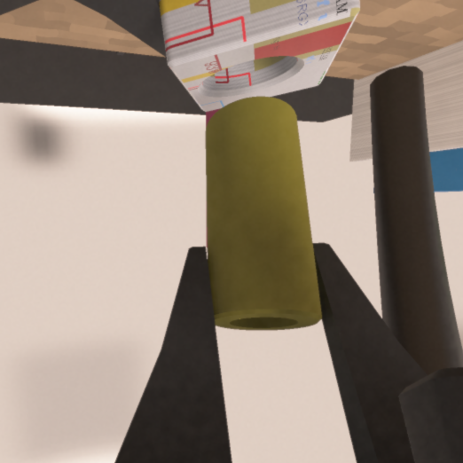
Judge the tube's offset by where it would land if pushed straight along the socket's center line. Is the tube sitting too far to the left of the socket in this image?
Yes
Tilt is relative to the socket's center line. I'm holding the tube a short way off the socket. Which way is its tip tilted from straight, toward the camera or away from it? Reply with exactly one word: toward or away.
away
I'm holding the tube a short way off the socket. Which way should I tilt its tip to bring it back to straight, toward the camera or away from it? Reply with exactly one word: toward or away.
toward
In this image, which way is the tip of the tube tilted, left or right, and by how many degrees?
Right, 2 degrees
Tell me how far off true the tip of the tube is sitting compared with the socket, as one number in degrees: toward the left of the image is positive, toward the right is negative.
-2°
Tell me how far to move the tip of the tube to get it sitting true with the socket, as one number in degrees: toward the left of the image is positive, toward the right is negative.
2°
